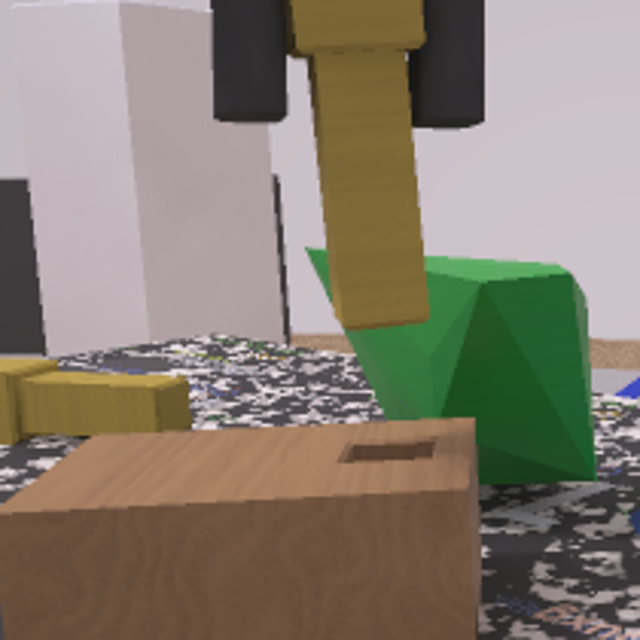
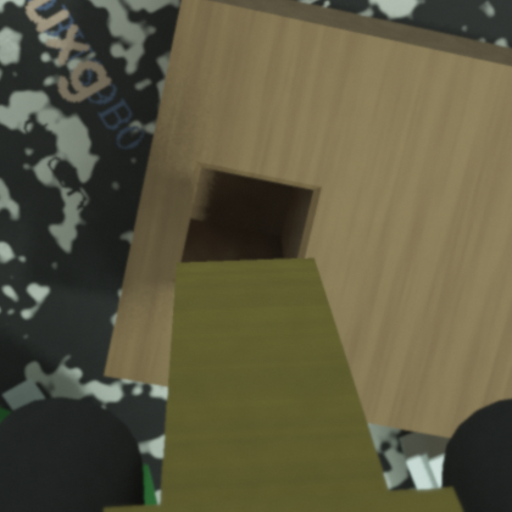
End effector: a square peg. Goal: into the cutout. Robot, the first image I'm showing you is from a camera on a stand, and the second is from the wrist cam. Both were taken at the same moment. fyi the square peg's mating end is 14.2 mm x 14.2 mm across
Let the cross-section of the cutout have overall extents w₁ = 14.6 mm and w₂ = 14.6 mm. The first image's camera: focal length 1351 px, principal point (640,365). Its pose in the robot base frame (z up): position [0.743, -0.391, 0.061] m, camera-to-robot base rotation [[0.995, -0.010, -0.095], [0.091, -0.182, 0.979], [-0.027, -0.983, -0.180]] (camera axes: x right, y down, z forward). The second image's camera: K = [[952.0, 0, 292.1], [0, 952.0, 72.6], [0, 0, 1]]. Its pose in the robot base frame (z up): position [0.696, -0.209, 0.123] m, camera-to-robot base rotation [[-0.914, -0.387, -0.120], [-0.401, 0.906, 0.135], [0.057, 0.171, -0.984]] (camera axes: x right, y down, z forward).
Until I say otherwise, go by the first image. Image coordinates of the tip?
(381,322)
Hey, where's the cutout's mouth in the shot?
(390,449)
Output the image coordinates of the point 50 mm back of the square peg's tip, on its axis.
(350,17)
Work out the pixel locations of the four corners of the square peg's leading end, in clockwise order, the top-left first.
(340,321), (412,313), (424,323), (349,331)
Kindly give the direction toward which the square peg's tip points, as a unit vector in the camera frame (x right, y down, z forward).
[0.06, 0.98, 0.19]
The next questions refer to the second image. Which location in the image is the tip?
(246,321)
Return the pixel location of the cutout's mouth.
(245,234)
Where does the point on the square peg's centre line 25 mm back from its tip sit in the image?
(260,455)
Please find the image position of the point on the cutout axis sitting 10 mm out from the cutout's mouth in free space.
(246,263)
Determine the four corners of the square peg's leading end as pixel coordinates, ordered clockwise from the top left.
(186,267), (304,263), (304,372), (188,378)
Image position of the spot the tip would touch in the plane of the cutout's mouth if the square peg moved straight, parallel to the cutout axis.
(244,248)
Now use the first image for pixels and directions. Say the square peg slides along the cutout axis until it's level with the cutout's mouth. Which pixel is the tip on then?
(389,446)
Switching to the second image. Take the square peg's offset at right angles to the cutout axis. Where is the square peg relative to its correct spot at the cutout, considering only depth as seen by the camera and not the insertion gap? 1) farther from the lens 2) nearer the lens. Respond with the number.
1
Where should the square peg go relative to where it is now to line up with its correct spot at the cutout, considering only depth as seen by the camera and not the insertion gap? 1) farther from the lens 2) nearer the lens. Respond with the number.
2
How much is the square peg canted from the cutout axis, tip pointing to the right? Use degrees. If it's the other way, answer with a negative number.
-2
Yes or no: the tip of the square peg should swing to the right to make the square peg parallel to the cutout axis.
Yes
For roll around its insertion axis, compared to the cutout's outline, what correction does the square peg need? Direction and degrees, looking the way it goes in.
Clockwise 13°
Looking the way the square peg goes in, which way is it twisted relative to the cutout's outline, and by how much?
Counterclockwise, 13°
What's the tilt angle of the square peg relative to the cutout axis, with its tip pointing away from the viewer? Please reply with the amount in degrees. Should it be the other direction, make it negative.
0
